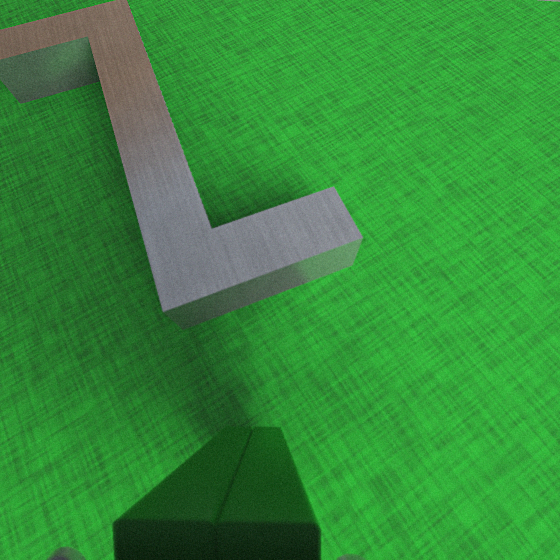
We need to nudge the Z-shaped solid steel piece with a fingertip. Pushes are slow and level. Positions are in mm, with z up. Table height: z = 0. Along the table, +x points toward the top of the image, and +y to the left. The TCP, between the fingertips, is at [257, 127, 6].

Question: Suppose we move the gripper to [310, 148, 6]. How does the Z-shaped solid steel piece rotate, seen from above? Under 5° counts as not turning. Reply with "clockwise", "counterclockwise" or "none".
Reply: none
